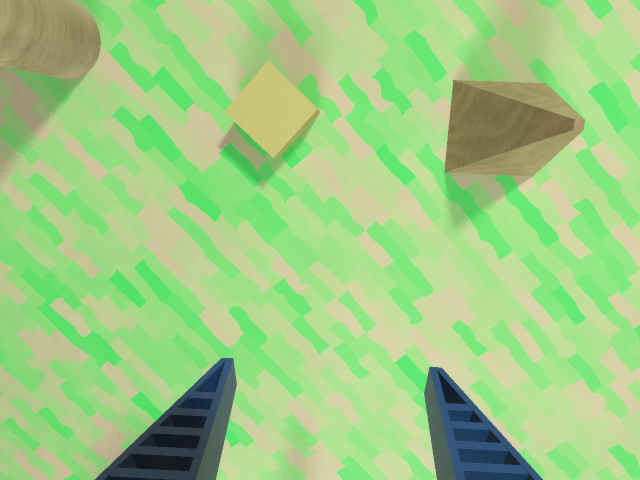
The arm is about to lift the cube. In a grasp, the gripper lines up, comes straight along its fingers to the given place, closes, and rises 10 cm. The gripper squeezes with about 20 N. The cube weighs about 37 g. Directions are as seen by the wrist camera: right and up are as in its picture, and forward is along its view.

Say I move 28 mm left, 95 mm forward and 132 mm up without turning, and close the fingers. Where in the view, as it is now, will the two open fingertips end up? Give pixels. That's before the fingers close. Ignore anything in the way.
(213, 55) and (324, 58)

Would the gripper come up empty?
Yes.

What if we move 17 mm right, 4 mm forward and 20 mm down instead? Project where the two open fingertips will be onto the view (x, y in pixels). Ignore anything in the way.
(293, 432) and (479, 441)

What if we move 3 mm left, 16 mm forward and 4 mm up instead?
(235, 345) and (406, 352)

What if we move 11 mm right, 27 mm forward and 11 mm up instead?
(281, 317) and (441, 323)

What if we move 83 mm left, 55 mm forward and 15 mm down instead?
(59, 368) and (193, 374)
